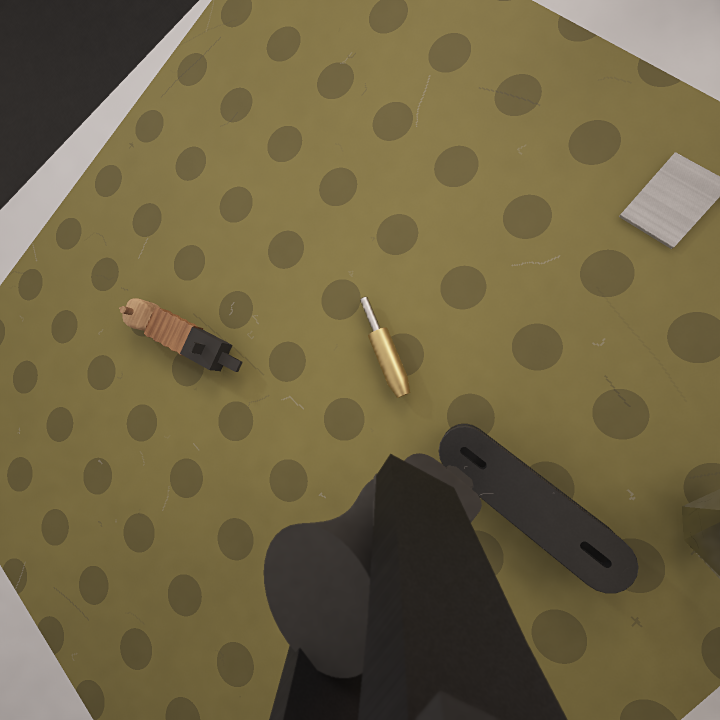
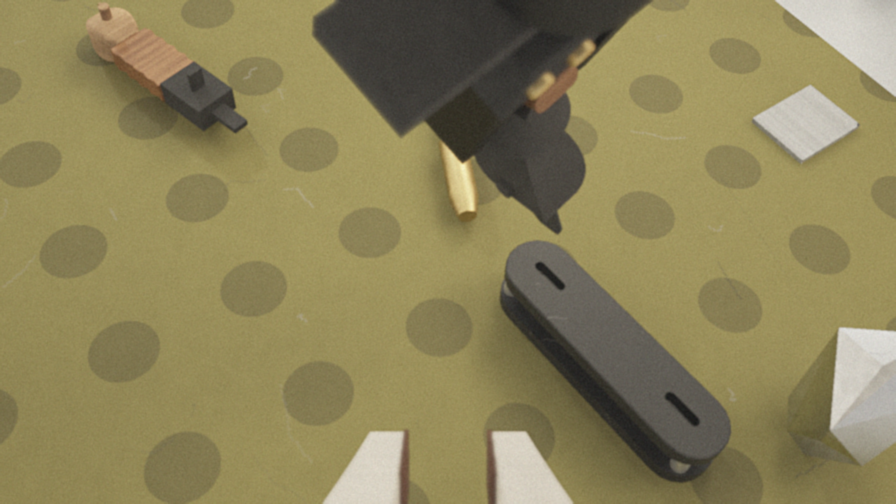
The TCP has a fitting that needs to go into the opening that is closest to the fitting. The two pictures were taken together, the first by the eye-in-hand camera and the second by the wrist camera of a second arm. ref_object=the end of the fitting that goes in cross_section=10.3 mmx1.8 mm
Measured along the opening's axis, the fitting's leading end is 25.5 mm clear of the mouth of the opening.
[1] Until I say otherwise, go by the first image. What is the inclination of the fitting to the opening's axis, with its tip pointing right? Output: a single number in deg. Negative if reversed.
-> 17.5
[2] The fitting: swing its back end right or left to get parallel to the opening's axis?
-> Right
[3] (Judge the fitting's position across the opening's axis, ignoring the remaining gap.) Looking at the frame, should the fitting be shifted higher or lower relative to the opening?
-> Higher
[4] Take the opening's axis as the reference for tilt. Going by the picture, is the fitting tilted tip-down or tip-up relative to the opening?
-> tip-up
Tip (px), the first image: (463, 474)
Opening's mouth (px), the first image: (473, 457)
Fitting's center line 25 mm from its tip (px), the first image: (434, 498)
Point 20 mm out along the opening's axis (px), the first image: (474, 466)
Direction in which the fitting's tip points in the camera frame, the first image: [0.54, -0.03, 0.84]
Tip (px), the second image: (549, 226)
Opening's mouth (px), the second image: (549, 275)
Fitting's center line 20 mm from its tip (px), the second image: (536, 183)
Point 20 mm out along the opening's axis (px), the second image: (561, 236)
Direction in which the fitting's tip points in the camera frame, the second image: [0.27, 0.52, 0.81]
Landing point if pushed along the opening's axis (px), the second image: (536, 278)
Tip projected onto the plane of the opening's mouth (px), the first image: (463, 462)
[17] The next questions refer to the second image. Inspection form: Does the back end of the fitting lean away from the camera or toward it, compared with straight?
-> The back end leans 7.5° toward the camera.
